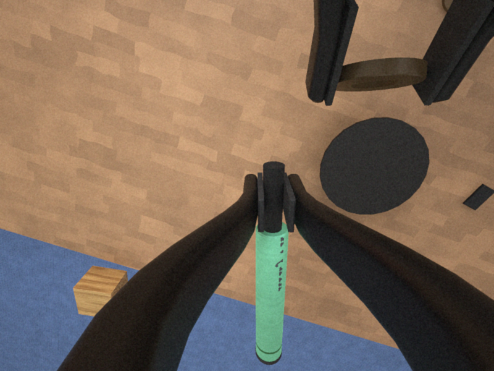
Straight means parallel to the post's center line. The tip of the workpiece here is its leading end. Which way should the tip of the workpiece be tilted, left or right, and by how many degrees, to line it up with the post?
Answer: Left, 4 degrees

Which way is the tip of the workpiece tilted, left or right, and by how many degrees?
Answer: Right, 4 degrees

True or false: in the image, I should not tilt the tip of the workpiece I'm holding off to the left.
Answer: False

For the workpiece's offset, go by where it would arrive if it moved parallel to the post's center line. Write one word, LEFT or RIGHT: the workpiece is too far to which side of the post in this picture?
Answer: RIGHT

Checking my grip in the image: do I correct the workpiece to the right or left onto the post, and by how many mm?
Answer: Left, 28.7 mm

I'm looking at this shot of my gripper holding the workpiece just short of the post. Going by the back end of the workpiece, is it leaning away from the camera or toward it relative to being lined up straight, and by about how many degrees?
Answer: Away from the camera, 13°
